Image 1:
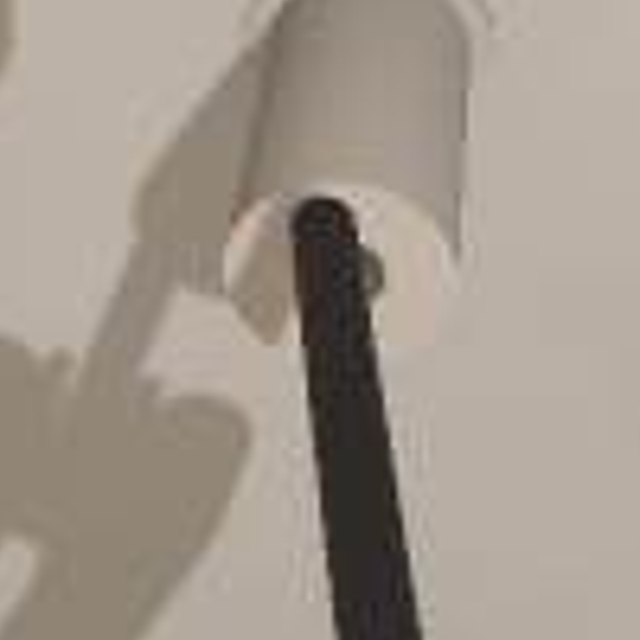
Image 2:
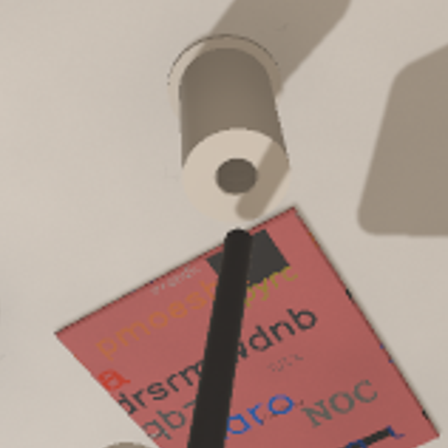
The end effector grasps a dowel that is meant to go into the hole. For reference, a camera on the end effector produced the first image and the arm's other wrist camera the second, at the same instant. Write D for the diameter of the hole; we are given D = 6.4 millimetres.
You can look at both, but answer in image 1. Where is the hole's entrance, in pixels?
(340, 277)
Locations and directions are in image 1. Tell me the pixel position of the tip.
(322, 218)
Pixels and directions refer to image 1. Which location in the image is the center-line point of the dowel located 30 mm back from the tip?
(360, 510)
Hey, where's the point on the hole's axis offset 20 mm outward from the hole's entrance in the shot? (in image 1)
(316, 460)
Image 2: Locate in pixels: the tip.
(239, 238)
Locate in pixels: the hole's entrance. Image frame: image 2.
(236, 177)
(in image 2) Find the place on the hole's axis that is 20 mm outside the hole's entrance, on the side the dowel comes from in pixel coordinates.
(246, 249)
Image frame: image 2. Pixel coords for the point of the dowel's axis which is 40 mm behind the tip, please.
(210, 417)
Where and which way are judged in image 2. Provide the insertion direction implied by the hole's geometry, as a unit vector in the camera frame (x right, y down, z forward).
[-0.03, -0.64, 0.76]
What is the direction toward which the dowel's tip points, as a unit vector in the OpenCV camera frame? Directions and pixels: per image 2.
[0.13, -0.64, 0.75]
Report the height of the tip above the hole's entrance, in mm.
4.5 mm
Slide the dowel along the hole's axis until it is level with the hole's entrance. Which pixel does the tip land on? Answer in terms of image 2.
(237, 222)
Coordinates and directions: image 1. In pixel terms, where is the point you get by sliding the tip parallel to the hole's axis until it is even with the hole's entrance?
(327, 181)
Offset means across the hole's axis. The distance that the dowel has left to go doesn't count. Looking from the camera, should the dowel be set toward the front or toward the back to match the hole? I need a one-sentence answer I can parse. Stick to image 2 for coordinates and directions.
It should be set toward the front.
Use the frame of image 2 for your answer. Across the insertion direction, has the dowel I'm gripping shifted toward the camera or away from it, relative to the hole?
It has shifted away from the camera.
